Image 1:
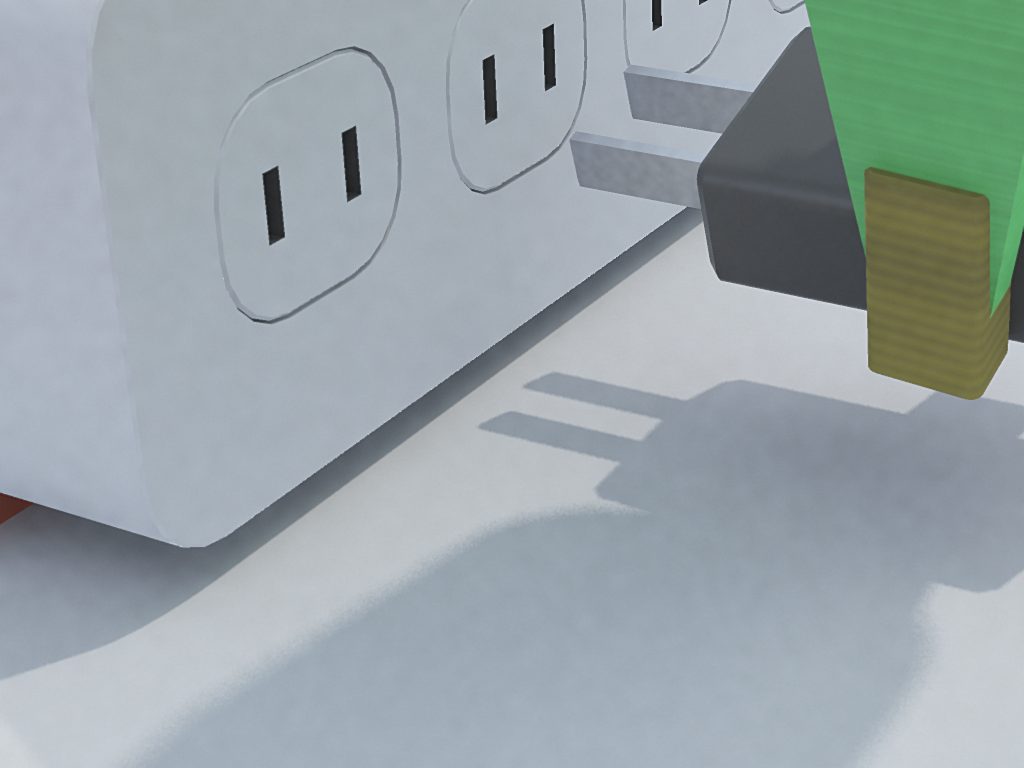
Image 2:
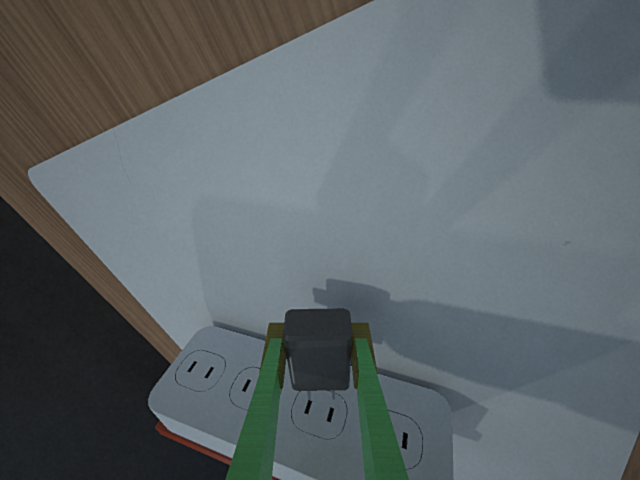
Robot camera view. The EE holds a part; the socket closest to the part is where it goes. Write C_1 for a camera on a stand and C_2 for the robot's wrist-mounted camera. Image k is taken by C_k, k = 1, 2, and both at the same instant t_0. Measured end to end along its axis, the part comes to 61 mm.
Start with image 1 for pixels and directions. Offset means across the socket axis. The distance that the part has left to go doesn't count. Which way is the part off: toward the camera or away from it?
Away from the camera, 1.3 mm.

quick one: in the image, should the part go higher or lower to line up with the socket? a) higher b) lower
a

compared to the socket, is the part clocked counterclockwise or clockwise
counterclockwise

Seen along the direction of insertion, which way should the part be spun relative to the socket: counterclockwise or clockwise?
It should be spun clockwise.

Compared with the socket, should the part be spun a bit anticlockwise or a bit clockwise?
clockwise
